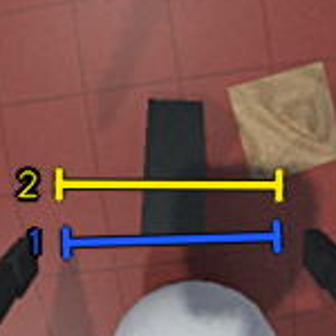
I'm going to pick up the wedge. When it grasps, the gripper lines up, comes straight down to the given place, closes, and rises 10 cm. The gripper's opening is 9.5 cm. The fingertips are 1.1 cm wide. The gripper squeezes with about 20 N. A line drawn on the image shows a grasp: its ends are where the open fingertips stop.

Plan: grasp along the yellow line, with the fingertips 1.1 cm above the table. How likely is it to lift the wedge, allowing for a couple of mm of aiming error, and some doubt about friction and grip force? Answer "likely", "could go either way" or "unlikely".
likely
